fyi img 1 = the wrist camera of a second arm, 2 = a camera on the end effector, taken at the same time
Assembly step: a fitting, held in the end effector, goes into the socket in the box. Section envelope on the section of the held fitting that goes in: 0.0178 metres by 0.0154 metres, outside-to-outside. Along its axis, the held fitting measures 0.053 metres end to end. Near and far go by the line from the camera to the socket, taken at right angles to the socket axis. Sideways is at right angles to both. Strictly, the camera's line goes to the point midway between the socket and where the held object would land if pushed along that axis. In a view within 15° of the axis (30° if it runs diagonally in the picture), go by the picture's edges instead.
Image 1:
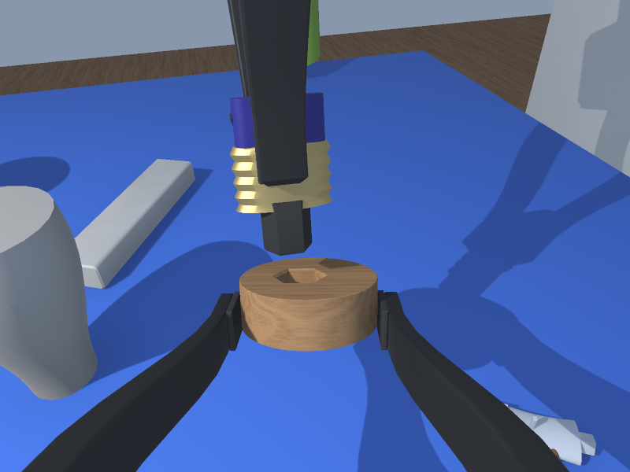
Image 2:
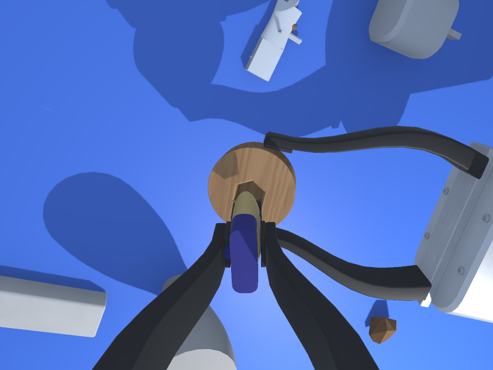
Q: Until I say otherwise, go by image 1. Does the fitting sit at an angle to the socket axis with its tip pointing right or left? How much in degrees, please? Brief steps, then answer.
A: Tip at (288, 247)
20 mm back along its center line: (284, 194)
If it were straight, that would be at (286, 192)
The difference has a component of 2.3 px left
At about 2.84 px/mm, that's 2.3 / 2.84 = 0.8 mm
Its tail end leans asin(0.8 / 20) = 2° that way, so its tip points right
Answer: right, 2°

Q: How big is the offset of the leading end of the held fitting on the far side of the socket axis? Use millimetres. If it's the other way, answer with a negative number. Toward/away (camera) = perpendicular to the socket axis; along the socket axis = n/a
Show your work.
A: Image 1: tip at (288, 247), socket at (299, 275)
Image 2: tip at (247, 209), socket at (248, 196)
Let g be the gap along the axis, d the offset away from image 1's camera, and s the offset to the right in image 1
s ≈ -3.9 mm
In image 1 it looks 10.4 mm out along the axis: 0.95 g + 0.3 d = 10.4
In image 2 it looks 2.6 mm across the axis (right is positive): -0.97 d - 0.26 s = 2.6
Solving: g = 11.5 mm, d = -1.6 mm
Answer: -1.6

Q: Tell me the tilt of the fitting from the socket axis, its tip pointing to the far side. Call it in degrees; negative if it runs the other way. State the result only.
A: 7

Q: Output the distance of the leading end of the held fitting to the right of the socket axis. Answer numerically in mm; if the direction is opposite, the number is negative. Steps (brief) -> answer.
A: Tip at (288, 247), socket at (299, 275)
Gap along the axis ≈ 11.5 mm
Pushed straight in, it lands at (289, 277)
Its miss has a component of 10.4 px left
Scale that way ≈ 2.69 px/mm
Offset = 10.4 / 2.69 = 3.9 mm
Answer: -3.9

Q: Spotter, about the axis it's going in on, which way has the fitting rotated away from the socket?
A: Counterclockwise

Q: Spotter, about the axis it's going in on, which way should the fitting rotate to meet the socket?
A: Clockwise
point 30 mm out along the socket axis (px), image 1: (297, 195)
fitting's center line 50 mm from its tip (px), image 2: (244, 258)
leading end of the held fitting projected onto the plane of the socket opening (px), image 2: (250, 202)

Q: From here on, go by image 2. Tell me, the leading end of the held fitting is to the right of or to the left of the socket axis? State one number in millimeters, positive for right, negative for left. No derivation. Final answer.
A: 2.5
